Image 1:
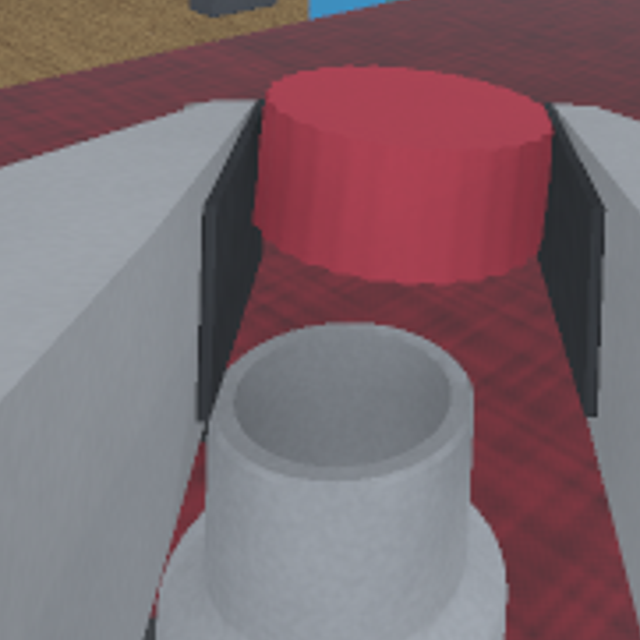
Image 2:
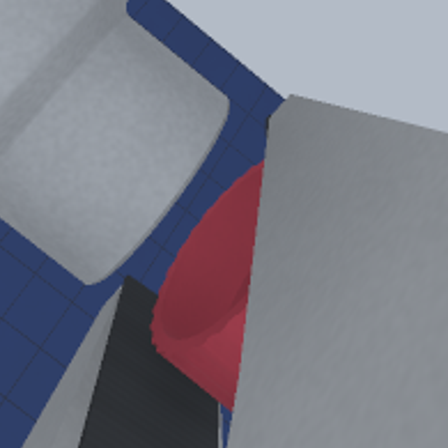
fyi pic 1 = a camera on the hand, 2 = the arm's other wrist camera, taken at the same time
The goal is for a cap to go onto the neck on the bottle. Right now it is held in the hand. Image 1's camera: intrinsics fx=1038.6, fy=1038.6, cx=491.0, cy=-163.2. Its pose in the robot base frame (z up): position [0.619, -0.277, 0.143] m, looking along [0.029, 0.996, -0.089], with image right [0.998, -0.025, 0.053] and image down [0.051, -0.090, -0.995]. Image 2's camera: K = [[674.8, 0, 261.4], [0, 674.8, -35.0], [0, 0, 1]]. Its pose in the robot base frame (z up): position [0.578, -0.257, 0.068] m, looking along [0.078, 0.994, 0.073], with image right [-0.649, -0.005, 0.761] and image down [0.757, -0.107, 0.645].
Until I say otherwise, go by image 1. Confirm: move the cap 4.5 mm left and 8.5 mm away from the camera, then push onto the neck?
No. That move goes the wrong way. Swing the cap's rear end 4° left and 4° toward the camera, pivoting on its leading end. Move the cap 4.5 mm left and 8.5 mm toward the camera. Then push it straight on.
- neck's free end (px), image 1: (344,392)
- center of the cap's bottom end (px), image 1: (398,219)
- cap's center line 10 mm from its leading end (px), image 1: (410,122)
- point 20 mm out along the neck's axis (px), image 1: (353,189)
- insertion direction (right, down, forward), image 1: [-0.05, 0.99, 0.09]
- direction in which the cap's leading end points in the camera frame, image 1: [-0.12, 0.99, 0.01]
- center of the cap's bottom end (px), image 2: (230,242)
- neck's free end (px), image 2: (161,187)
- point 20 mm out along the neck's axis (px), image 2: (295,294)
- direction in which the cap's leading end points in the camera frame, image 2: [-0.71, -0.69, -0.16]
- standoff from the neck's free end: 13.0 mm
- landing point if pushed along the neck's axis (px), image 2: (151,179)
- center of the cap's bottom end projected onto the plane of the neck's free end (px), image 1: (392,341)
